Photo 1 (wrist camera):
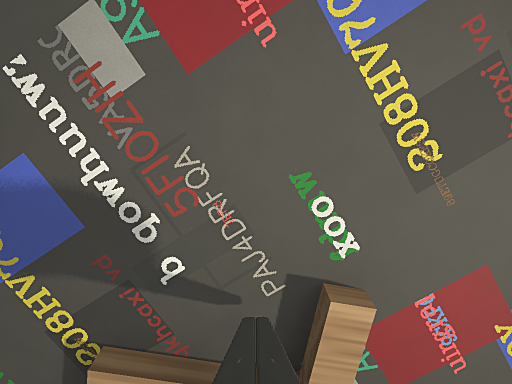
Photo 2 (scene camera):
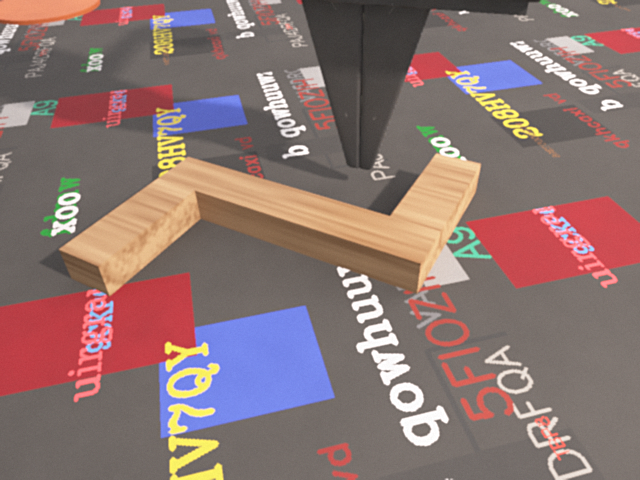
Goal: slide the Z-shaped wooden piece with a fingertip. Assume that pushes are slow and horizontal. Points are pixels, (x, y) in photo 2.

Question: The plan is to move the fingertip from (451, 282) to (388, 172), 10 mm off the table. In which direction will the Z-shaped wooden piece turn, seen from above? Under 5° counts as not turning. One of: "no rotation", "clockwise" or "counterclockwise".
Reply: counterclockwise
